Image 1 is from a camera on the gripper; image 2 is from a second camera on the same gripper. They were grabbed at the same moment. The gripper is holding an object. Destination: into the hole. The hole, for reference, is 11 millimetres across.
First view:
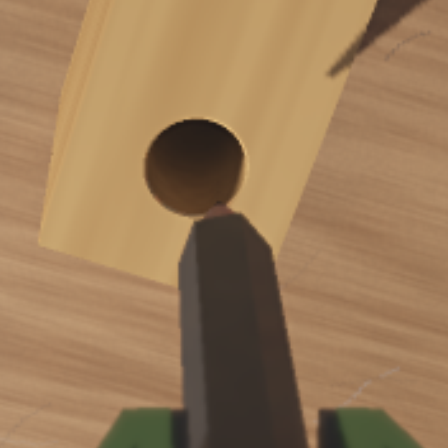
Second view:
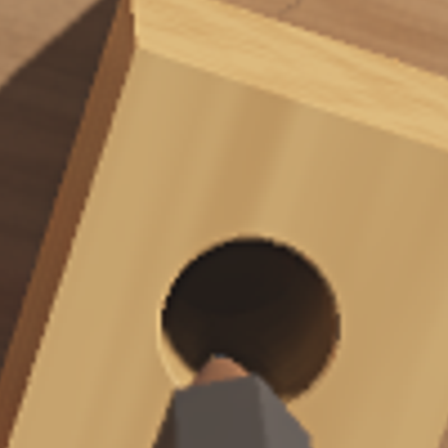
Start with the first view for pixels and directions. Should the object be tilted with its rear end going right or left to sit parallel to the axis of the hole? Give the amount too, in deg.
0.5° left
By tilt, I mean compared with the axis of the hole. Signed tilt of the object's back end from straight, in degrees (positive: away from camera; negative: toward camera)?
-5.1°
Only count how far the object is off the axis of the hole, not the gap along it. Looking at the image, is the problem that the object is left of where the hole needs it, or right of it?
It's right of it.
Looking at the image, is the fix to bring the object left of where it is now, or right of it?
The fix is to bring it left.
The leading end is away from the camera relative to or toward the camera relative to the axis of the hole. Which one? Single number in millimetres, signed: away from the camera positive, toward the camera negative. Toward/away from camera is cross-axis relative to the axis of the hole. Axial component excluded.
+0.3
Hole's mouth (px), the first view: [196, 167]
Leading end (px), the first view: [219, 205]
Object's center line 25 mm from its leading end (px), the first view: [227, 282]
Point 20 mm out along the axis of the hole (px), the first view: [199, 238]
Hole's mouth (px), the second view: [248, 328]
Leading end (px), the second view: [218, 360]
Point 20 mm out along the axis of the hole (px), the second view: [263, 395]
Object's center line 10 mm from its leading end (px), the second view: [223, 411]
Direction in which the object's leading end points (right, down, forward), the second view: [0.00, -0.43, 0.90]
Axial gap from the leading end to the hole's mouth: 10.8 mm
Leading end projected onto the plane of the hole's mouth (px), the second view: [212, 325]
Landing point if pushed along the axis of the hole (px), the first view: [216, 169]
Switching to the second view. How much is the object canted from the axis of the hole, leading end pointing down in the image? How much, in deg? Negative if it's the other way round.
-5.2
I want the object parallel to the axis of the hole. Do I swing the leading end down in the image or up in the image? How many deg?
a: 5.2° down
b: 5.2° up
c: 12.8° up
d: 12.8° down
a
